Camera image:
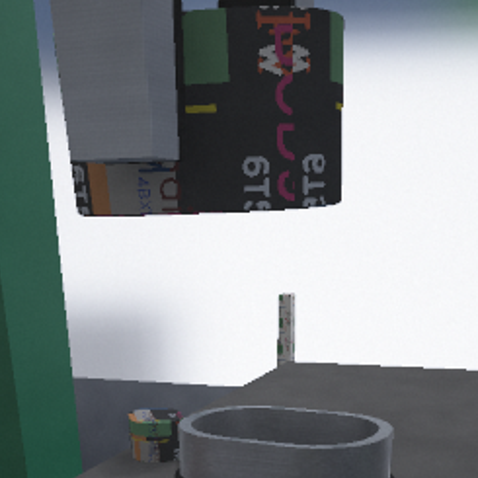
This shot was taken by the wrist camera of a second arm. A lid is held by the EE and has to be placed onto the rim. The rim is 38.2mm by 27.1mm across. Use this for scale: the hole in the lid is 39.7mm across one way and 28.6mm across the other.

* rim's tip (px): (284, 424)
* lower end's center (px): (210, 208)
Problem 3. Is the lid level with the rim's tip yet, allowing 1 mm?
no
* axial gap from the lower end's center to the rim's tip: 34.8 mm
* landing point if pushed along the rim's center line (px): (216, 417)
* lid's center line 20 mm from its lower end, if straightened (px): (206, 64)
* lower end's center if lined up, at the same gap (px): (286, 206)
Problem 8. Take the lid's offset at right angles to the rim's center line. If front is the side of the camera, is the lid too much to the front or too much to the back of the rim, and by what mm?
Too much to the back, 6.2 mm.
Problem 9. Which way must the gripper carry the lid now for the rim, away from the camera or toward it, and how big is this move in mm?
Toward the camera, 6.2 mm.
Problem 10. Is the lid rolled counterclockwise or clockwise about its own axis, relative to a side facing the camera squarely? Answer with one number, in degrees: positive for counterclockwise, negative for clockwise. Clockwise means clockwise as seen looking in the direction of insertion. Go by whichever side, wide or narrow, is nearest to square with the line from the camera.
-12
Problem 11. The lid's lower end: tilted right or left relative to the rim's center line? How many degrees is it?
right, 2 degrees
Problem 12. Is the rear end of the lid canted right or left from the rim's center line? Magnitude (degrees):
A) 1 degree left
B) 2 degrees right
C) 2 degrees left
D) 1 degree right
C
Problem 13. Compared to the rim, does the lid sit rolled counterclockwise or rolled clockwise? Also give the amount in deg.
counterclockwise, 16 degrees
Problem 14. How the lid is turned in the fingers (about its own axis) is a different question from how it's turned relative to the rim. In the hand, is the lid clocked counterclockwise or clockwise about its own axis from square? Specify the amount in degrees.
counterclockwise, 16 degrees
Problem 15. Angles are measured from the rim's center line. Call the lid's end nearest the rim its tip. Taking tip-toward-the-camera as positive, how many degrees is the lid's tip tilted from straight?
-4 degrees
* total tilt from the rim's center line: 4 degrees
